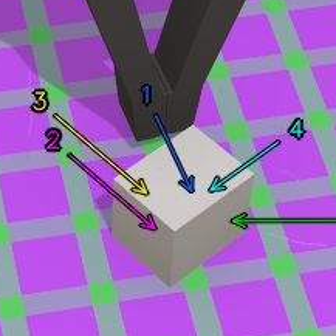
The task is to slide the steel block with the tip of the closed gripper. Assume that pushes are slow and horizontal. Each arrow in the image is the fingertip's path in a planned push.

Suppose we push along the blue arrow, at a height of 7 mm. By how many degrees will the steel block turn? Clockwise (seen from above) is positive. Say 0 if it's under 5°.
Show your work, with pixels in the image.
The push goes from (155, 115) to (191, 190).
In the image, it goes mostly down.
The center of mass is at (181, 205). Projected to the push's height, it's at (180, 217).
The push's line passes right of the center of mass.
Pushing down, right of the center of mass, turns it clockwise.
Answer: 24
